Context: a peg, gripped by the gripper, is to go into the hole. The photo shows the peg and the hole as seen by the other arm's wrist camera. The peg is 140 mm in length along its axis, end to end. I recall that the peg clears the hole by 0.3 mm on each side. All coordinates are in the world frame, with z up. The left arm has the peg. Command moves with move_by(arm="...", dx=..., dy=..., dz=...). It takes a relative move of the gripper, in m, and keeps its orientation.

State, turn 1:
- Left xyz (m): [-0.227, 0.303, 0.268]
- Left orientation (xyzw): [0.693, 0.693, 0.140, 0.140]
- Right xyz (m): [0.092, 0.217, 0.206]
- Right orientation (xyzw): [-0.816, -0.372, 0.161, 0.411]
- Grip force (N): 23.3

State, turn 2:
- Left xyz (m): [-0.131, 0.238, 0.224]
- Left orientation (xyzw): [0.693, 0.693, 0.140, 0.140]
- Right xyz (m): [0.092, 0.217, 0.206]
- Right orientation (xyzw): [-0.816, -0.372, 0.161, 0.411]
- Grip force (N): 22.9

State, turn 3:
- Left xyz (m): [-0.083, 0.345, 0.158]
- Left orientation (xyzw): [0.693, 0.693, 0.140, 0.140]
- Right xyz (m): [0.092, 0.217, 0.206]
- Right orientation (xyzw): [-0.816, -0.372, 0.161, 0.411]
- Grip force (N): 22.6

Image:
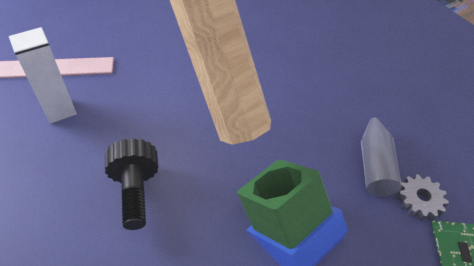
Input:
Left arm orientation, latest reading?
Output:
[0.693, 0.693, 0.140, 0.140]
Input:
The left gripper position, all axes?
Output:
[-0.083, 0.345, 0.158]
